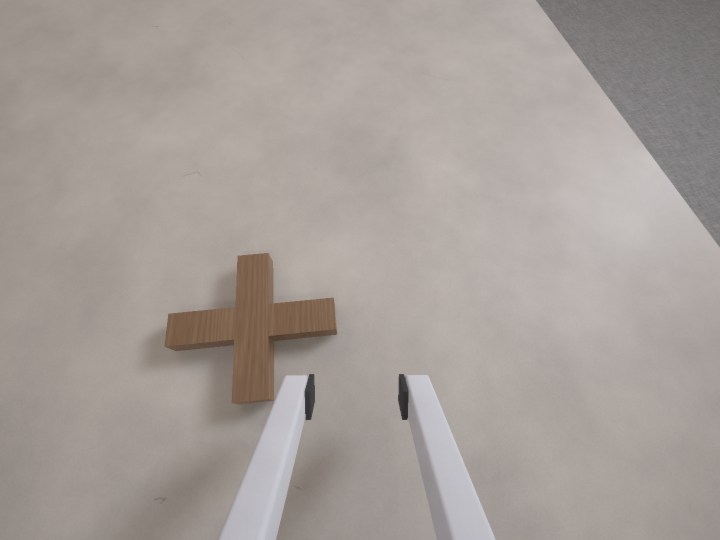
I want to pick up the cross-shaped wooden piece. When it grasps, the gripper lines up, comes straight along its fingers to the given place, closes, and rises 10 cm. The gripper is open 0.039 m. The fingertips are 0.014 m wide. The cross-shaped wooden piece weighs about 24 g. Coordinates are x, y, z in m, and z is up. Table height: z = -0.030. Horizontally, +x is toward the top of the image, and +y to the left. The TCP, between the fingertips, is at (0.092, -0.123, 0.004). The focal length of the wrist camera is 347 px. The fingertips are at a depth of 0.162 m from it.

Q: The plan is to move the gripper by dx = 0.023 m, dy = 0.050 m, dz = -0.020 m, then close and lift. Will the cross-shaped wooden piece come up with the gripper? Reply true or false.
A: true
